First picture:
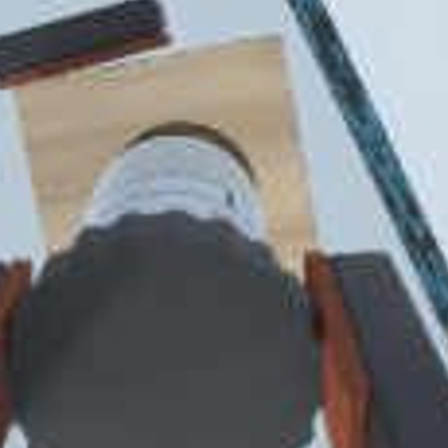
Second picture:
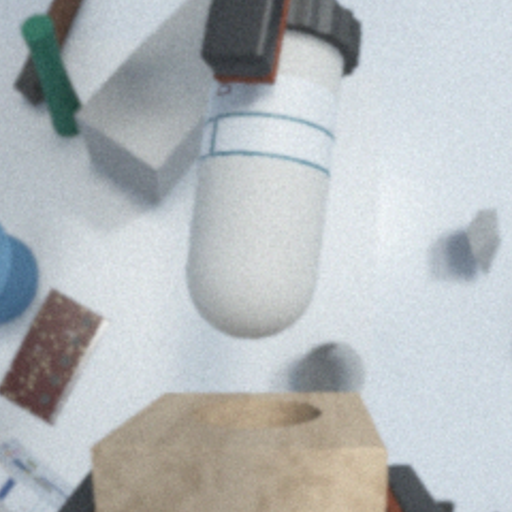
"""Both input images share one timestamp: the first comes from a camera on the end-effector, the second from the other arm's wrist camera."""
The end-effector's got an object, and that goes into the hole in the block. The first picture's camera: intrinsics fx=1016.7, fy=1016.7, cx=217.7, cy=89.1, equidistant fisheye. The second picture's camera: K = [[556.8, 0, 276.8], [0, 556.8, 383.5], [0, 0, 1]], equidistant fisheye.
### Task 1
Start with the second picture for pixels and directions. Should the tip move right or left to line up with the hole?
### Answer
right
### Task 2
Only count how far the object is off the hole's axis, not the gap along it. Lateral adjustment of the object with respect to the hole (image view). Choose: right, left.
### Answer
Right
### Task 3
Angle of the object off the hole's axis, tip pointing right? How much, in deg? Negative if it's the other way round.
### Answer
-8
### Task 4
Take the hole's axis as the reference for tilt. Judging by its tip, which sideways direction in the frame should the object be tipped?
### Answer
Right
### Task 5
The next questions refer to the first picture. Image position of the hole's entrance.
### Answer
(182, 196)
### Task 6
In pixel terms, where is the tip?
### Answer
(177, 198)
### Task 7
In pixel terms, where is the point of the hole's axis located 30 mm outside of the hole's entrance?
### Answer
(171, 228)
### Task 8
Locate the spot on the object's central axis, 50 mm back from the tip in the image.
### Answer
(168, 323)
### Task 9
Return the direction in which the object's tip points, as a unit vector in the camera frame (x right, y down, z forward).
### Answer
[-0.02, -0.18, 0.98]
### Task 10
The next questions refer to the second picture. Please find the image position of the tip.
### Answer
(244, 337)
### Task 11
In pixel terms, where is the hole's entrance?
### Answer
(255, 412)
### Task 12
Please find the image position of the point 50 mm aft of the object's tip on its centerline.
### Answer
(275, 91)
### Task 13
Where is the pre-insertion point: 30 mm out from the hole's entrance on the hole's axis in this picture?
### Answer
(253, 259)
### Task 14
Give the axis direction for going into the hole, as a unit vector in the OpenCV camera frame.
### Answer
[0.01, 0.99, 0.17]
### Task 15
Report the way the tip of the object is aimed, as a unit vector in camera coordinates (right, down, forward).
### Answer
[-0.12, 0.98, 0.16]
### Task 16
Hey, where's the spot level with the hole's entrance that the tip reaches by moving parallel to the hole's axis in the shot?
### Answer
(245, 411)
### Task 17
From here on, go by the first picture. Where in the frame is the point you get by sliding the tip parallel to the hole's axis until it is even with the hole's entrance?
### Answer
(182, 185)
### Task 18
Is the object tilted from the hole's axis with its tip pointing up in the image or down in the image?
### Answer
up
